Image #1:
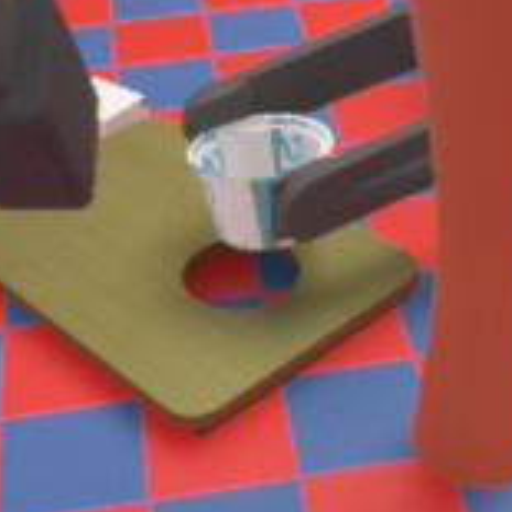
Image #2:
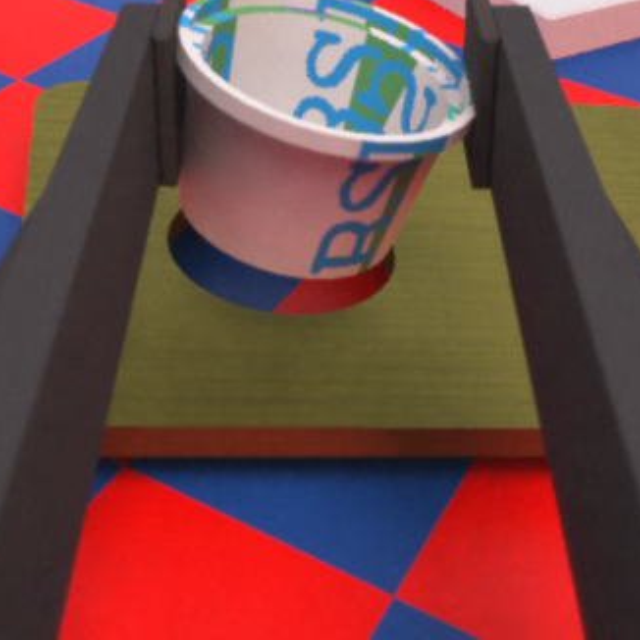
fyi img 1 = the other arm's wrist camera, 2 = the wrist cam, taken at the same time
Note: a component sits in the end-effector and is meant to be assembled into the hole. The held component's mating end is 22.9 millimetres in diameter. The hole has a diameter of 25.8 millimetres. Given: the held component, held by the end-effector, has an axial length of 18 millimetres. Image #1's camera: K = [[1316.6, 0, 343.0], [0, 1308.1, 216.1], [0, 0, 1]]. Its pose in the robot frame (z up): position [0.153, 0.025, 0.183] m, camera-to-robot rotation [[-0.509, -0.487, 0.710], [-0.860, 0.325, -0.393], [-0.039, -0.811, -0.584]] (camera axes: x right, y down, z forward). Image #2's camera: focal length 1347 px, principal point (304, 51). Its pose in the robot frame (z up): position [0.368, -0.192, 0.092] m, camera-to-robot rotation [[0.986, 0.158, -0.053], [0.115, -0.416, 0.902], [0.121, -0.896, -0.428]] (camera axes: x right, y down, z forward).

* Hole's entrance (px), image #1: (241, 271)
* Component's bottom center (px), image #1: (270, 221)
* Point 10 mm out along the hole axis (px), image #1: (237, 235)
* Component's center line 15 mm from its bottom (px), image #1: (261, 160)
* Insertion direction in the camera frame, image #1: [0.04, 0.81, 0.58]
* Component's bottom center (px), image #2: (286, 208)
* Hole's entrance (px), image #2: (281, 244)
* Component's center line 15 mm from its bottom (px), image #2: (322, 85)
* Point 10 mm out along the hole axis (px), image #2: (292, 167)
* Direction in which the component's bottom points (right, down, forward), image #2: [-0.24, 0.86, 0.44]
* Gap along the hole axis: 10 mm
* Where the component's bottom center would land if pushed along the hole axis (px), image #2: (275, 286)
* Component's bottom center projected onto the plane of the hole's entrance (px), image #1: (273, 258)
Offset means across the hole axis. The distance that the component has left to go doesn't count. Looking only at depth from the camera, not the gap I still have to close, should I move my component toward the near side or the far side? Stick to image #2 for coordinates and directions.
Toward the far side.
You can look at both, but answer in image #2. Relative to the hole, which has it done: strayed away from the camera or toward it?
toward
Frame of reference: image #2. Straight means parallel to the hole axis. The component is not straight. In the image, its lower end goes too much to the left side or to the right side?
left
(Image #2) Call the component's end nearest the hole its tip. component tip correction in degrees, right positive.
7
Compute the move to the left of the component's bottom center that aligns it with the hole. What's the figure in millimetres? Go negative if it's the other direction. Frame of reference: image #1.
+7
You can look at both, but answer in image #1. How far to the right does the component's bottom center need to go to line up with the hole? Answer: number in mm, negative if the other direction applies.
-7
